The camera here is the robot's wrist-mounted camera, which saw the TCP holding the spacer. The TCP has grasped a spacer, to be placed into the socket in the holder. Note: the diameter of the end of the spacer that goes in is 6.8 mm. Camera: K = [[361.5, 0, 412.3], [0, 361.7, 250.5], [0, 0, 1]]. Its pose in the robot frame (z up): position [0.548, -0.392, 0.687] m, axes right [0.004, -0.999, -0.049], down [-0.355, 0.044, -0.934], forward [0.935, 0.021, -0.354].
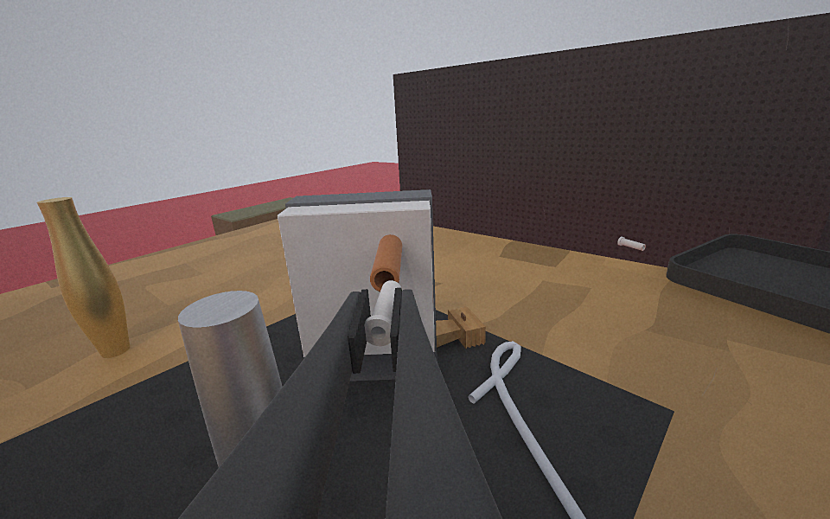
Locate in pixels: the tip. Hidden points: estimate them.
[391, 289]
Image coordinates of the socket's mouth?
[384, 280]
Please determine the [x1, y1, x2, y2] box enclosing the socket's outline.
[374, 270, 394, 289]
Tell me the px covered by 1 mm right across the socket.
2.8
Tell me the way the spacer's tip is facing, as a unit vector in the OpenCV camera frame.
[0.10, -0.40, 0.91]
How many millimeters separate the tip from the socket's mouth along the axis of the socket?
5.0 mm
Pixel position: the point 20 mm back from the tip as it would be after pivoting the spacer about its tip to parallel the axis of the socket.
[387, 321]
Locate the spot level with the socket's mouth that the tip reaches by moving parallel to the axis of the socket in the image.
[392, 283]
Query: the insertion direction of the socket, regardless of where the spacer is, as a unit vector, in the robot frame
[1.00, 0.00, 0.00]
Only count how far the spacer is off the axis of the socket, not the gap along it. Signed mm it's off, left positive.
-3.0 mm
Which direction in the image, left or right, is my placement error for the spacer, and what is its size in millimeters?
Right, 3.0 mm
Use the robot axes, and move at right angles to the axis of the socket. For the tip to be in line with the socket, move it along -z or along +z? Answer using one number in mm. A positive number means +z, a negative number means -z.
1.3
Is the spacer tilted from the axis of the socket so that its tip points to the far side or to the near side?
Near side
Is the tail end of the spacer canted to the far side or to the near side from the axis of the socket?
Far side
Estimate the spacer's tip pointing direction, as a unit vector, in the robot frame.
[0.99, -0.10, 0.05]
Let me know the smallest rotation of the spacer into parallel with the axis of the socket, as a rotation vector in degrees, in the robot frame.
[0, 3, 6]
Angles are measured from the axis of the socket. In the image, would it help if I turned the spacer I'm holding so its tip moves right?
No
